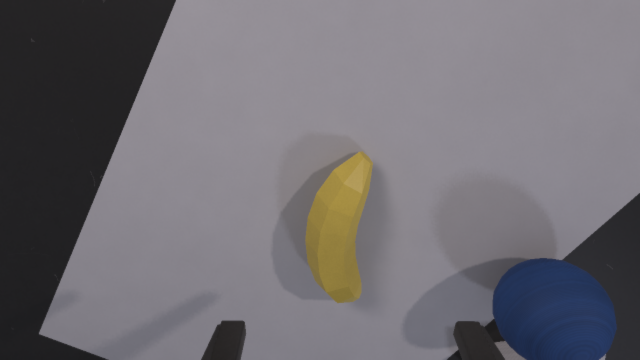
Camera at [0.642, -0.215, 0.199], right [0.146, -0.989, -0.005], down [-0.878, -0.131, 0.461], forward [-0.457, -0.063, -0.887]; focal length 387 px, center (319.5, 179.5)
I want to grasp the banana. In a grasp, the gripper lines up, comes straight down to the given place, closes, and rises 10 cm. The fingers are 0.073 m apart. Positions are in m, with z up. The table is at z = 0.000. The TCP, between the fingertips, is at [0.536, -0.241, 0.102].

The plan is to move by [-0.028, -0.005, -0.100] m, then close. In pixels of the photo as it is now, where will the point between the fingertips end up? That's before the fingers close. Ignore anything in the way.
[339, 230]

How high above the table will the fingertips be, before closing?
0.002 m

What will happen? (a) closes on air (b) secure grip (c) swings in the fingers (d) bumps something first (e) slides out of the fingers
b
